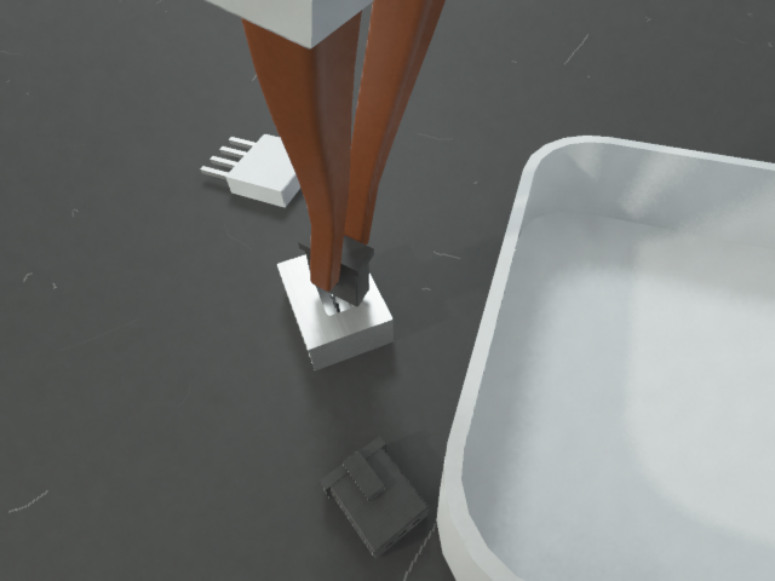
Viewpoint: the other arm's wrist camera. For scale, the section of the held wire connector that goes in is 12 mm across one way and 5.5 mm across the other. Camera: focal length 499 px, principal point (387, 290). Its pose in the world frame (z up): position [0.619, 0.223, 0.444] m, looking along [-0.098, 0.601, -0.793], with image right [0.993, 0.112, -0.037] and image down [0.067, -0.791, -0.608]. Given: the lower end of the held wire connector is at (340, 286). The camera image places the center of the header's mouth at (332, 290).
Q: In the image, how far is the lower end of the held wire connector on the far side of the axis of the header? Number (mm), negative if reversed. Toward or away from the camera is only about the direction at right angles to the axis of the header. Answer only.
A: -1.2
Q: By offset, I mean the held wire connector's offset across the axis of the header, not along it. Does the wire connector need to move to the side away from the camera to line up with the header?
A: Yes
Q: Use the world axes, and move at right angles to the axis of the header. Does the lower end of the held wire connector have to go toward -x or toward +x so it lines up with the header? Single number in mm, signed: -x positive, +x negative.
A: 2.3
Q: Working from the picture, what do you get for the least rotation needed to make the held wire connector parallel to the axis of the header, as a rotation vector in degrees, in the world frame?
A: [-7, -4, 0]
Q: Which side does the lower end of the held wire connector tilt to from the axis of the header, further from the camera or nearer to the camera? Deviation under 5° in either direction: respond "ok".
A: further
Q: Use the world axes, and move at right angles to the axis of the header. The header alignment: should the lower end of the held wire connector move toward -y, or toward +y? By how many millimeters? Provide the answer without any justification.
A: +y, 0.5 mm
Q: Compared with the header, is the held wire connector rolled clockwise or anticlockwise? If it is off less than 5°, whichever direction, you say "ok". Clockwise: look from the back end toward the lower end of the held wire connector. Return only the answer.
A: anticlockwise
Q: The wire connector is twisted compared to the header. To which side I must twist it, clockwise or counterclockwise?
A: Clockwise
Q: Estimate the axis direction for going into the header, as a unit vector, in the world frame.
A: [0.00, 0.00, -1.00]
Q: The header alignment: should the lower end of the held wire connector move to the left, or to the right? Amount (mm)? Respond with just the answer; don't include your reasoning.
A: left, 2.0 mm
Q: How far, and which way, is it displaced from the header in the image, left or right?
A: 2.0 mm right
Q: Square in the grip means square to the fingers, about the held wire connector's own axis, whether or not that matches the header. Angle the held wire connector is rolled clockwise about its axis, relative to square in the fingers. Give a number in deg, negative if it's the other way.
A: 0
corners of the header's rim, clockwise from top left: (310, 274), (336, 266), (355, 306), (327, 316)
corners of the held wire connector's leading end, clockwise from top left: (324, 266), (370, 289), (357, 308), (310, 284)
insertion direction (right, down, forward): [0.04, 0.61, 0.79]
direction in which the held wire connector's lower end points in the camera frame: [-0.02, 0.51, 0.86]
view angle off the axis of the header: 38°
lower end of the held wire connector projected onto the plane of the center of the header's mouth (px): (341, 292)
